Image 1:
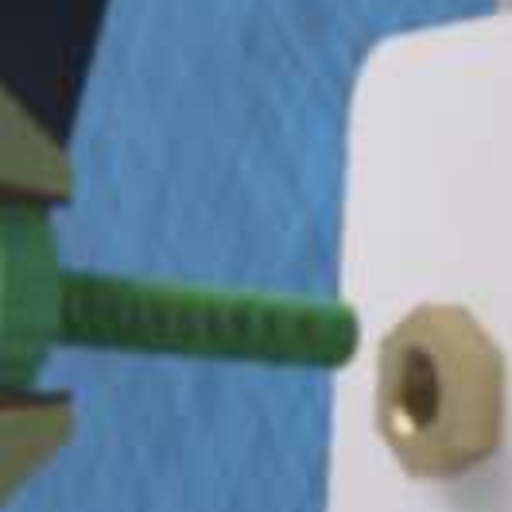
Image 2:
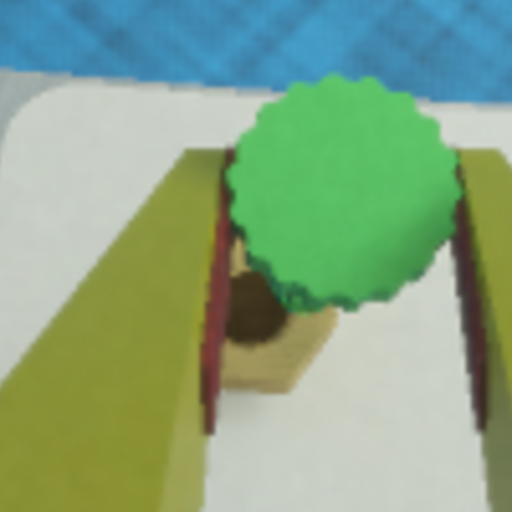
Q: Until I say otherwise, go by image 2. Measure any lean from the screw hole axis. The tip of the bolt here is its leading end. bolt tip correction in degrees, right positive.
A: 4

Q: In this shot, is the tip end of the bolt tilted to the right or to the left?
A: It's tilted to the left.

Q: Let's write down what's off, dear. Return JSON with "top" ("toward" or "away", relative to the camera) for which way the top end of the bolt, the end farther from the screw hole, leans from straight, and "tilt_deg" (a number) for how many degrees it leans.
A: {"top": "toward", "tilt_deg": 10}

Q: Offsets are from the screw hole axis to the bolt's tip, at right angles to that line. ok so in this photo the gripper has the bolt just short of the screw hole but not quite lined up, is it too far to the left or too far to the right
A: too far to the right

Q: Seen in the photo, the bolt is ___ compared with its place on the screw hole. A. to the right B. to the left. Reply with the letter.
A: A
